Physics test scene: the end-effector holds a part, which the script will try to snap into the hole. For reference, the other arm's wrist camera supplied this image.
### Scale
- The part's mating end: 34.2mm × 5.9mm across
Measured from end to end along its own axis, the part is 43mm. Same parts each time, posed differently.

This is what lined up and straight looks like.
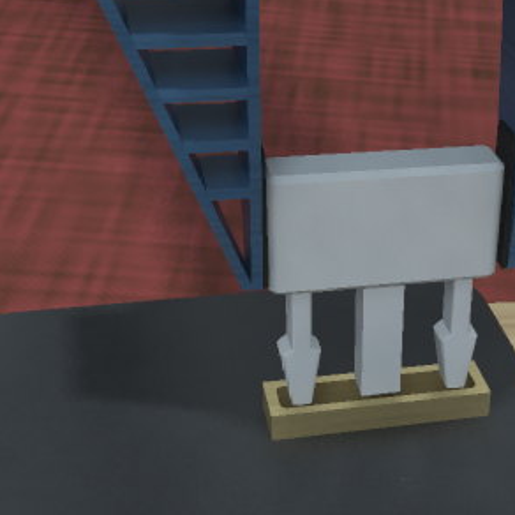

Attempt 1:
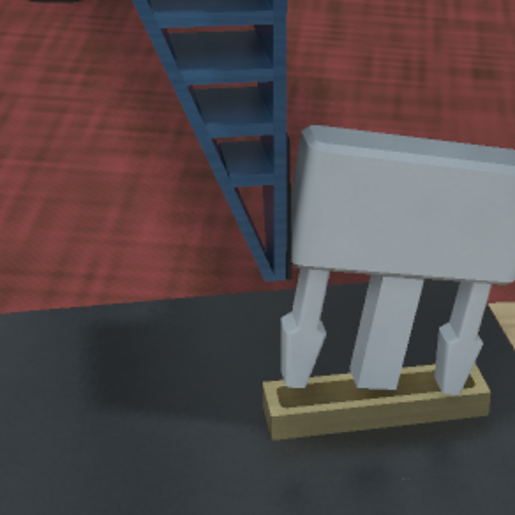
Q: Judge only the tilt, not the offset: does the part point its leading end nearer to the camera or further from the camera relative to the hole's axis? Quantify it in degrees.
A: Nearer, 2.4 degrees

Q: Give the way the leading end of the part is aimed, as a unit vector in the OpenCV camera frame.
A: [-0.23, 0.83, 0.51]

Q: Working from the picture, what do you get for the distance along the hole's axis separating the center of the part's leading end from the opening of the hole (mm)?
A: 4.9 mm

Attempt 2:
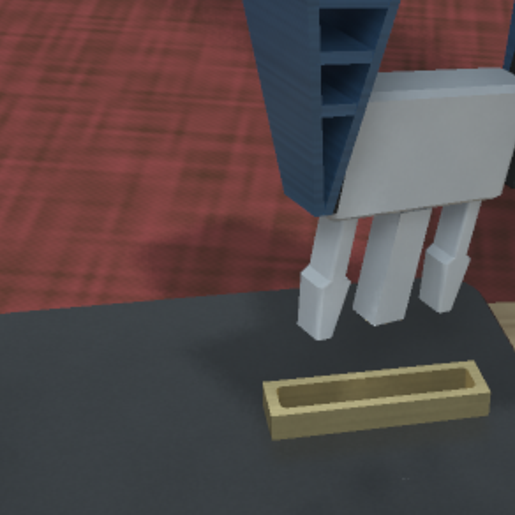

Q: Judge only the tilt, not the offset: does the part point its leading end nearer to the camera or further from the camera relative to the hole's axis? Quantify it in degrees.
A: Nearer, 1.8 degrees

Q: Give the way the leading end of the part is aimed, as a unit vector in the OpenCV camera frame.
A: [-0.23, 0.82, 0.52]

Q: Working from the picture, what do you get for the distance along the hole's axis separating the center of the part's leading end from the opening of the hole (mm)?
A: 12.5 mm

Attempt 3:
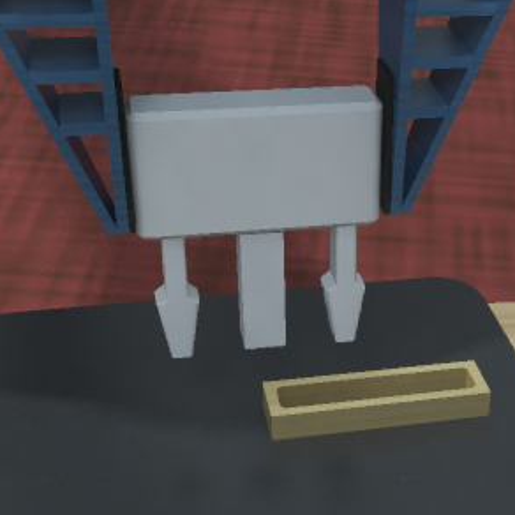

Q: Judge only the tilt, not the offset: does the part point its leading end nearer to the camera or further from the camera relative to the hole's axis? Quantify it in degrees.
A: Further, 0.1 degrees

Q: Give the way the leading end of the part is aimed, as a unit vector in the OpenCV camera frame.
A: [-0.05, 0.83, 0.56]

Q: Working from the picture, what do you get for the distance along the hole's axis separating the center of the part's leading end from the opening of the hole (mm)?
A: 9.7 mm

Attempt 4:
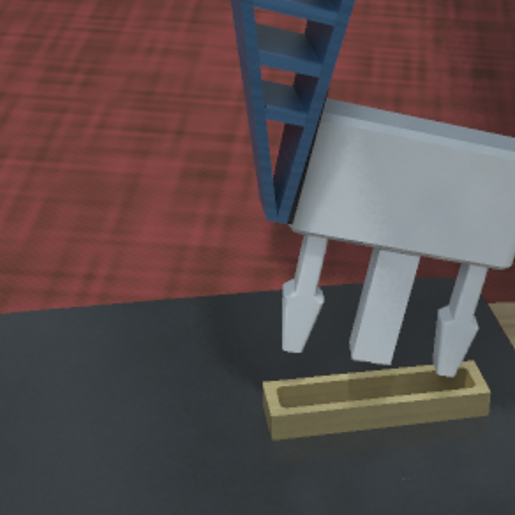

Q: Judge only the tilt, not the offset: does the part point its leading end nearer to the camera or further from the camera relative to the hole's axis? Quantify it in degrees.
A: Nearer, 3.2 degrees

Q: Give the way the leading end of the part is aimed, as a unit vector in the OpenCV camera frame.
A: [-0.25, 0.83, 0.49]

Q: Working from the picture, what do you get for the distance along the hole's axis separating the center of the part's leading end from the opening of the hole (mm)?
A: 4.8 mm

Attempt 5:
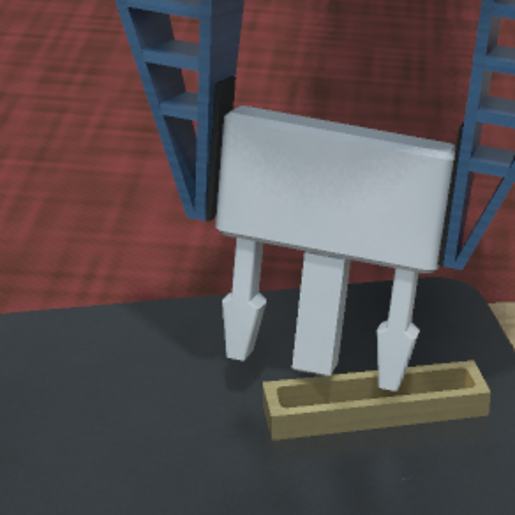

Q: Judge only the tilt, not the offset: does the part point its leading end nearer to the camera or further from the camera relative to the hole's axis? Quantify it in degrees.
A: Nearer, 9.9 degrees

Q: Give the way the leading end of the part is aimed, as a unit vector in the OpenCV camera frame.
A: [-0.15, 0.90, 0.40]

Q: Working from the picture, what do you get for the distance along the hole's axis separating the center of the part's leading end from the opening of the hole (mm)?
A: 1.9 mm

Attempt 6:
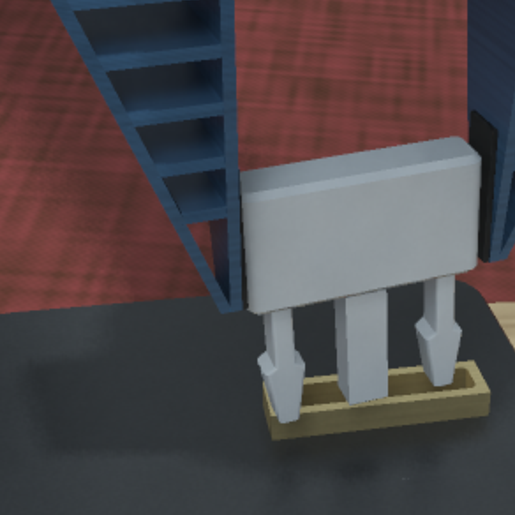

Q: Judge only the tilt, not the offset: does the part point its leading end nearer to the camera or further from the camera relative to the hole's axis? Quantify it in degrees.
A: Further, 2.7 degrees

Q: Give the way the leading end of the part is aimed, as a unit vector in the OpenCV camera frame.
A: [-0.01, 0.80, 0.60]

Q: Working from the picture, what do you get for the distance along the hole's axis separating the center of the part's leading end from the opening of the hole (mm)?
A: 3.3 mm
